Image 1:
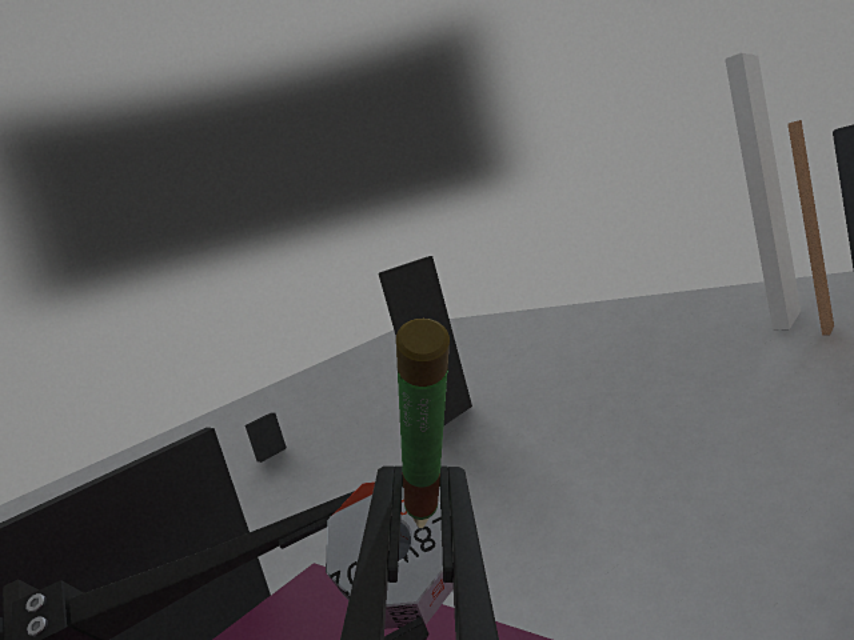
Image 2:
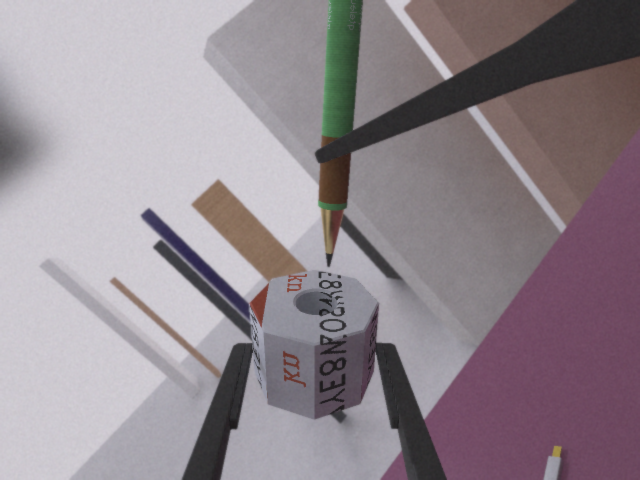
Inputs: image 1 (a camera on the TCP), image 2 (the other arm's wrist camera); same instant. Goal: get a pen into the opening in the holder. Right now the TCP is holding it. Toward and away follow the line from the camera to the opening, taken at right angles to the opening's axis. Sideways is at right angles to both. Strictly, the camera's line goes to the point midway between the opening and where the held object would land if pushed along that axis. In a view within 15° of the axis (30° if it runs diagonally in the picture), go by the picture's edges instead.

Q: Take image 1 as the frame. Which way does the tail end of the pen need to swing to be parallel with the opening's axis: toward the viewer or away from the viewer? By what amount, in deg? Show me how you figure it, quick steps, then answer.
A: If it were straight, the pen would be seen about 20° from end-on
It's seen about 19° from end-on
Its tail end leans 20 - 19 = 1° toward the viewer, so its leading end points away from the viewer
Answer: Away, 1°
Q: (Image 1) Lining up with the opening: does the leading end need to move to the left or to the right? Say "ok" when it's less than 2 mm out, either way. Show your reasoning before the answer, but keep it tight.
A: Leading end at (420, 529), opening at (389, 540)
Gap along the axis ≈ 8.0 mm
Pushed straight in, it lands at (423, 537)
Its miss has a component of 33.0 px to the right
Scale that way ≈ 2.91 px/mm
Offset = 33.0 / 2.91 = 11.3 mm
Answer: Left
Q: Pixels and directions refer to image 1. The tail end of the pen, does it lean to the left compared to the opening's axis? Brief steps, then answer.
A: Leading end at (420, 529)
50 mm back along its center line: (421, 466)
If it were straight, that would be at (403, 465)
The difference has a component of 16.6 px to the right
At about 3.72 px/mm, that's 16.6 / 3.72 = 4.5 mm
Its tail end leans asin(4.5 / 50) = 5° that way, so its leading end points to the left
Answer: No
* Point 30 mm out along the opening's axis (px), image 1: (376, 508)
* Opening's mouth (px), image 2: (316, 301)
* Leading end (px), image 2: (328, 266)
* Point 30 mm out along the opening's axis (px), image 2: (316, 225)
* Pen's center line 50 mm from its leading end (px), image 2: (337, 130)
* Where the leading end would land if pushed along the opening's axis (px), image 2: (328, 285)
